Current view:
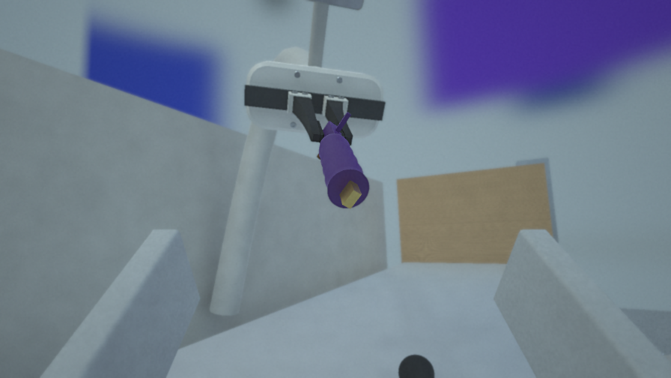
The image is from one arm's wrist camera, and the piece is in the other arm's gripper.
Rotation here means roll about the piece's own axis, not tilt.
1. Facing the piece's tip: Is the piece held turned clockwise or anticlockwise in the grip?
Clockwise

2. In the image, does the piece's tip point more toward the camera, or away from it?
Toward

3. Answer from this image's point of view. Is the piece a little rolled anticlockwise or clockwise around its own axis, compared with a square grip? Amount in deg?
27° clockwise

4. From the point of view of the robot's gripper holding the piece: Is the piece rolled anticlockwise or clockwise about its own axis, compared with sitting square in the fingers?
Anticlockwise

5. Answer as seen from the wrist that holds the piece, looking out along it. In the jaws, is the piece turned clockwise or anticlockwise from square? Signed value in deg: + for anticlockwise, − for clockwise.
+27
